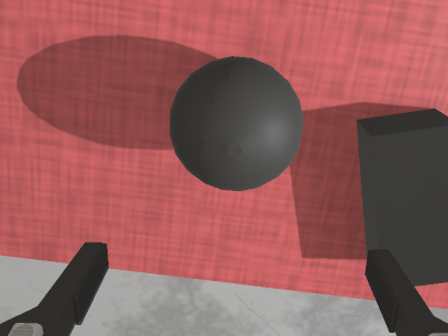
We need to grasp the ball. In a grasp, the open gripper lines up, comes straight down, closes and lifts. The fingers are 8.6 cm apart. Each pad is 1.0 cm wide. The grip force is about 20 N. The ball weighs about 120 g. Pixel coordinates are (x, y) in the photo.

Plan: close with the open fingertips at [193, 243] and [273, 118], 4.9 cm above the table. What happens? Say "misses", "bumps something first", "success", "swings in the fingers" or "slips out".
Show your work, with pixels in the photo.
Way in: a finger hits the ball at [267, 126].
Answer: bumps something first
